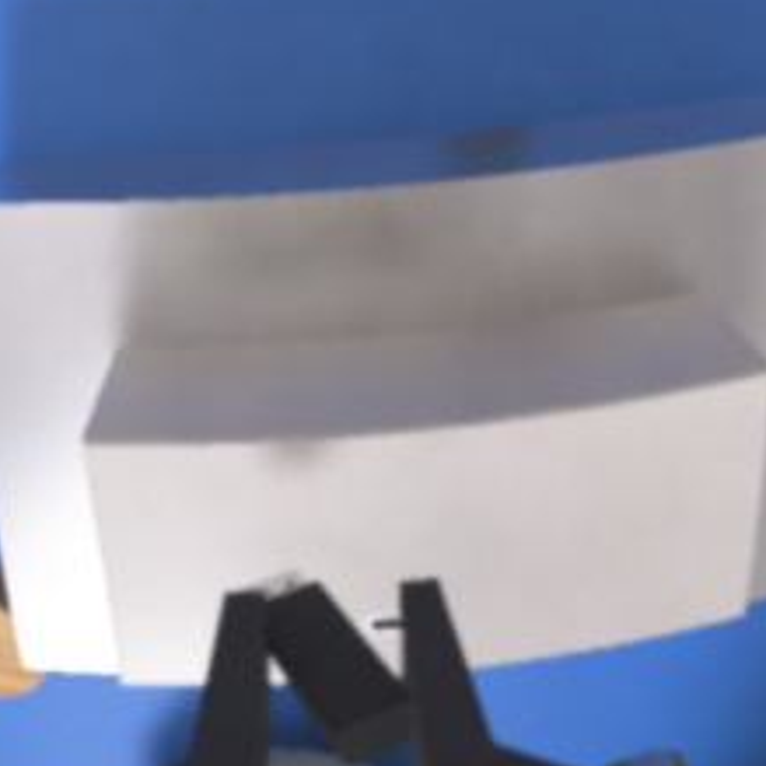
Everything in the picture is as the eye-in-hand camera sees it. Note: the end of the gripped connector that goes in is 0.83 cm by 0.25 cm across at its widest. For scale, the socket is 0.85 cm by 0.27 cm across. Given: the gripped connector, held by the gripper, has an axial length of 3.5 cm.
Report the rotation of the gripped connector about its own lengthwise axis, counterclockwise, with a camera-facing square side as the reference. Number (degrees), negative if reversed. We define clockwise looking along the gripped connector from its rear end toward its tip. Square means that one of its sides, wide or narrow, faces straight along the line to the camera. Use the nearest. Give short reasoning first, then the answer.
Across its tip, its midline runs from (242, 592) to (297, 572)
Square to the camera, that would run from (244, 597) to (295, 567)
So it's rolled about 13° clockwise
=> -13
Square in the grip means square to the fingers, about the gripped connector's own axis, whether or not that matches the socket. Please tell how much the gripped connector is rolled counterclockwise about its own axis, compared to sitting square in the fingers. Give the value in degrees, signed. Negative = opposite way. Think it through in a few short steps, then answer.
Across its tip, its midline runs from (242, 592) to (297, 572)
Square in the fingers, that would run from (241, 589) to (297, 575)
So it's rolled about 8° counterclockwise
=> 8
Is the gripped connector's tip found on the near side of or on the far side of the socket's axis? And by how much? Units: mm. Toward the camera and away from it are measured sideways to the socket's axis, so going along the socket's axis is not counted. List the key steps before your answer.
Tip at (270, 582), socket at (397, 622)
Gap along the axis ≈ 12.2 mm
Pushed straight in, it lands at (271, 536)
Its miss has a component of 95.4 px to the near side
Scale that way ≈ 4.81 px/mm
Offset = 95.4 / 4.81 = 19.8 mm
=> near side, 19.8 mm
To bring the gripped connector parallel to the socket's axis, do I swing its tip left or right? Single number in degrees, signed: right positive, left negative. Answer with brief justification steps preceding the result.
Tip at (270, 582)
30 mm back along its center line: (361, 708)
If it were straight, that would be at (264, 725)
The difference has a component of 97.2 px right
At about 8.8 px/mm, that's 97.2 / 8.8 = 11.0 mm
Its rear end leans asin(11.0 / 30) = 22° that way, so its tip points left
=> 22
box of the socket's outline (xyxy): [370, 614, 424, 630]
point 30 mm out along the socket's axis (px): (415, 750)
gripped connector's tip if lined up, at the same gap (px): (404, 670)
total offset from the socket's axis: 26.8 mm
